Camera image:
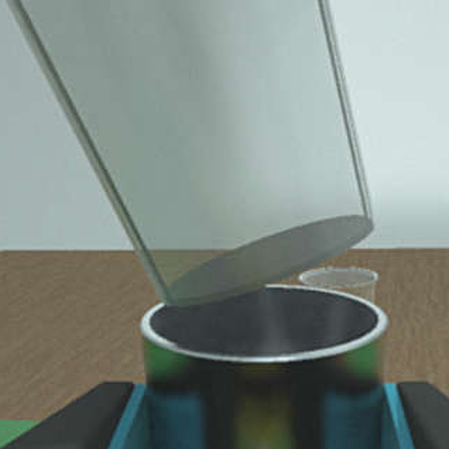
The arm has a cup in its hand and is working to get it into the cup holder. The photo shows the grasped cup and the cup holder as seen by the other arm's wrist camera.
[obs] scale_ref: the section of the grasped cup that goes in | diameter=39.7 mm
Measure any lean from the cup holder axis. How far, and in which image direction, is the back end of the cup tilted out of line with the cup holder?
19° to the left

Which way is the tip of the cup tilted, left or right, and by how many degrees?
Right, 19 degrees

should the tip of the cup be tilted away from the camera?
yes

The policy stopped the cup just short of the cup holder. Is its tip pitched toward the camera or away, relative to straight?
Its tip is pitched toward the camera.

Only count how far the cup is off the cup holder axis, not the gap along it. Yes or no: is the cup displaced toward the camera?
Yes

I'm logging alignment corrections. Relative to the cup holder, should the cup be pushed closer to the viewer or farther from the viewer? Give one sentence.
It should be pushed farther from the viewer.

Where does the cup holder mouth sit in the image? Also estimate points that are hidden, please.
[264, 316]

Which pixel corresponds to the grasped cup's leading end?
[267, 259]

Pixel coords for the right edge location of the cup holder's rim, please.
[377, 314]

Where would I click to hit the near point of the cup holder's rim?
[264, 355]

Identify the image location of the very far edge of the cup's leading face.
[267, 240]

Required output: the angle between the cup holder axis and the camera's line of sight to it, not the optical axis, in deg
73°

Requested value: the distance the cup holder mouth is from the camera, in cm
13.4 cm

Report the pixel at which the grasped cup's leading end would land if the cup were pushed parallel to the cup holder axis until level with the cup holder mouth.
[268, 320]

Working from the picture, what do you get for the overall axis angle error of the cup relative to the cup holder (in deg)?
19°
